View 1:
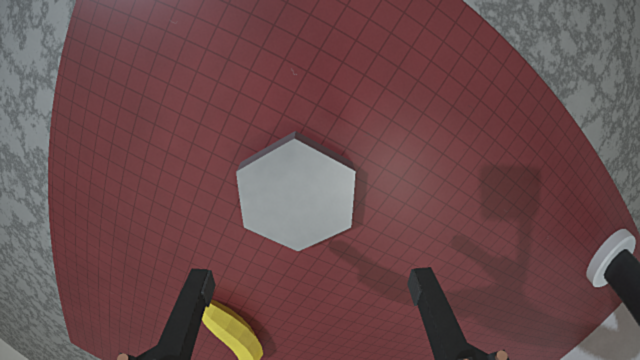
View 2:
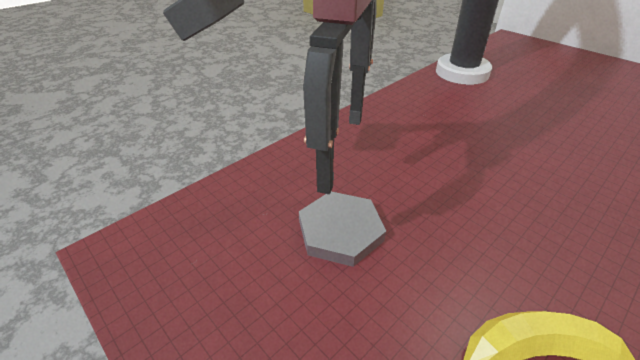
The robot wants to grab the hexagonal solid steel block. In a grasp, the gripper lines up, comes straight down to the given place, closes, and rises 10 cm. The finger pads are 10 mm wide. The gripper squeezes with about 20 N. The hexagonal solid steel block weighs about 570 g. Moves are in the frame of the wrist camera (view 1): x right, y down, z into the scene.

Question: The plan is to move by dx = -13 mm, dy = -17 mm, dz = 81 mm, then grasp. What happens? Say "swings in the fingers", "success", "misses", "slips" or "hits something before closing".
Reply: success
